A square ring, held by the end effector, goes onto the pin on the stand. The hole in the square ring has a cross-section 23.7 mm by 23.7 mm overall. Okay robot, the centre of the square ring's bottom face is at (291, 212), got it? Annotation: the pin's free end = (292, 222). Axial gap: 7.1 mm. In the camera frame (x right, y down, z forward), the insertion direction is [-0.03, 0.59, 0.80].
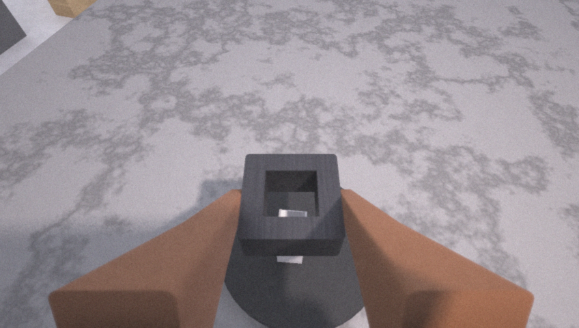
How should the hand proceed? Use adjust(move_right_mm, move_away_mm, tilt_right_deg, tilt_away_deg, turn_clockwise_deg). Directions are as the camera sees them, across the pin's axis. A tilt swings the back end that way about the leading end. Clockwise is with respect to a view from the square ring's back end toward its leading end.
adjust(0.8, -1.6, 2, 0, 4)

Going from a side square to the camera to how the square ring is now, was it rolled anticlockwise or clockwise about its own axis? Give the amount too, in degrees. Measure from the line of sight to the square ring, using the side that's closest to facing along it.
0.0°
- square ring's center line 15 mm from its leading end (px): (291, 196)
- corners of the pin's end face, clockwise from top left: (281, 210), (305, 212), (303, 234), (278, 232)
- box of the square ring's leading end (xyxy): [242, 175, 340, 256]
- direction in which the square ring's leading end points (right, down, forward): [0.00, 0.59, 0.80]
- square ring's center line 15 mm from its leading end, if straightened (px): (292, 196)
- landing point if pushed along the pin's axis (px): (290, 219)
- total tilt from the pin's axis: 1.5°
